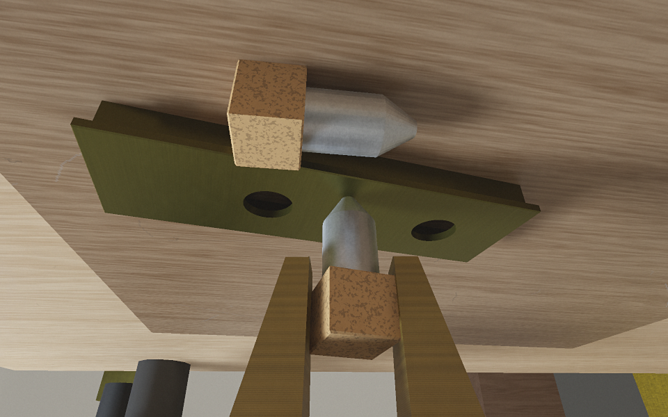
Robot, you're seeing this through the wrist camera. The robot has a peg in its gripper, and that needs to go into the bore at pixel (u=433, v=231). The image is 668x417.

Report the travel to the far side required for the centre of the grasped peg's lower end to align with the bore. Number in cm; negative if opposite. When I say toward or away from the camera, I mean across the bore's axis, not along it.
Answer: 2.9

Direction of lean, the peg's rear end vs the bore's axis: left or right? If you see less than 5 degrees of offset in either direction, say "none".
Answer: none

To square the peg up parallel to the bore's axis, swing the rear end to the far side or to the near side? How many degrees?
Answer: 4 degrees to the far side
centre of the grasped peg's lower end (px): (348, 200)
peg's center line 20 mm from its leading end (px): (350, 253)
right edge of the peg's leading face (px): (355, 199)
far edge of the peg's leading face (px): (349, 204)
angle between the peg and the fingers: 4 degrees
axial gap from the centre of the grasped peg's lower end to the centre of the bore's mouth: 0.1 cm
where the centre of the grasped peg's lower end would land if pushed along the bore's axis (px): (348, 197)
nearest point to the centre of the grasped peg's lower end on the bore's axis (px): (434, 233)
